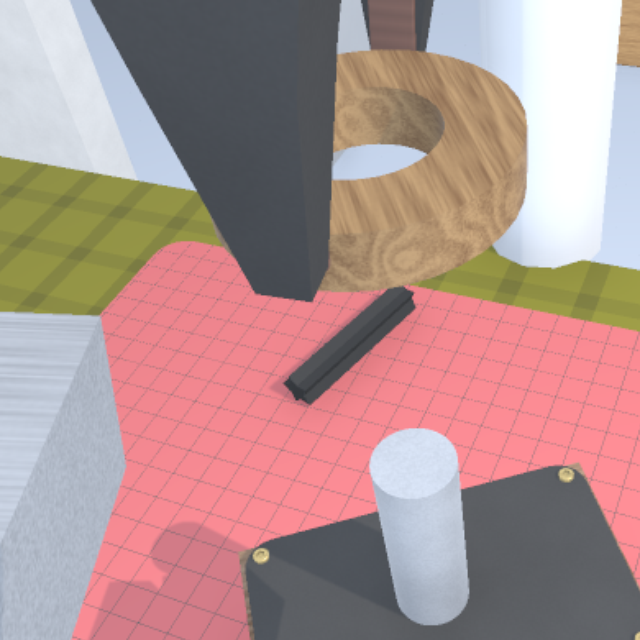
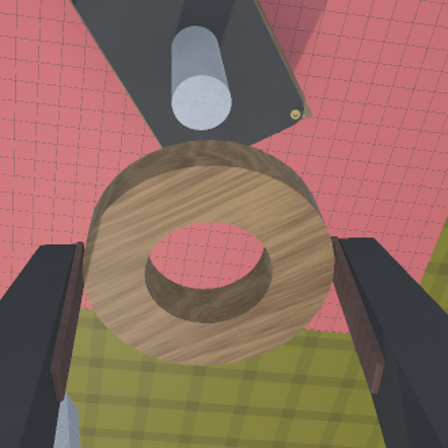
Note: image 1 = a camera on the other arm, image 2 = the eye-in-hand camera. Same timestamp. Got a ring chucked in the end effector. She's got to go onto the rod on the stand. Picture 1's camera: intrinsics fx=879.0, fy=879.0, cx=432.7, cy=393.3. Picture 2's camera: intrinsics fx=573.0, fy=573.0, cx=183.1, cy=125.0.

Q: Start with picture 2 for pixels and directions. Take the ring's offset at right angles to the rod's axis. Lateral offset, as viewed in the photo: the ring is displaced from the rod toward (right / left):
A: Left
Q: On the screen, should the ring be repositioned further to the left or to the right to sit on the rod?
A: It should be repositioned further to the right.
